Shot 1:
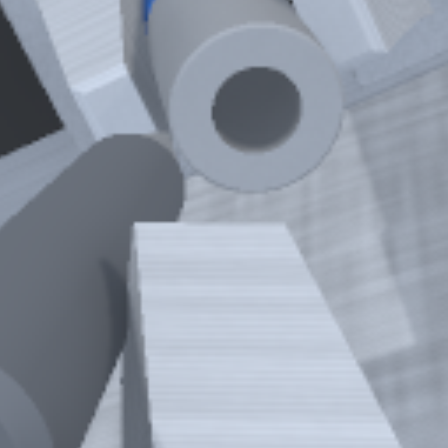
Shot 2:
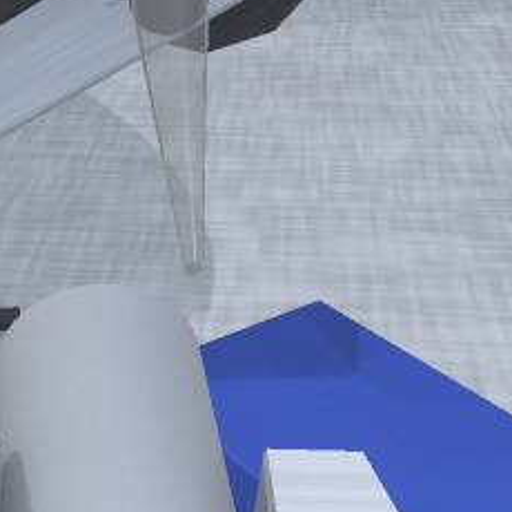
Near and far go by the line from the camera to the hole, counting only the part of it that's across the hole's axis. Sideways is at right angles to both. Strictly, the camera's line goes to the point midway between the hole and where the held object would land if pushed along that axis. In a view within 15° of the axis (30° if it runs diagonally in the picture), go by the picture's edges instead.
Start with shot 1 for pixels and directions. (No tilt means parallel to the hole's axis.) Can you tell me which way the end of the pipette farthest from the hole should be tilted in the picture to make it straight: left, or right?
Right
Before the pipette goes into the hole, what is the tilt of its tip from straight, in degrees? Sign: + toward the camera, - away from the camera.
-13°
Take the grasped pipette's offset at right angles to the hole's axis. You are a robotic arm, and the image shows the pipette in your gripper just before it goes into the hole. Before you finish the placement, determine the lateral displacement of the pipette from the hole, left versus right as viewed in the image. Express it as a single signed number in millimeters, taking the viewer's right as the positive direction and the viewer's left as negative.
-10 mm
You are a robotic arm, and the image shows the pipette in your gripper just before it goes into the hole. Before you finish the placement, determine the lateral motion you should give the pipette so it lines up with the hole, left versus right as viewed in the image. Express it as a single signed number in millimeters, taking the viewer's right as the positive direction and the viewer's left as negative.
+10 mm
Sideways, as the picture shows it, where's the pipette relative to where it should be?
Too far left
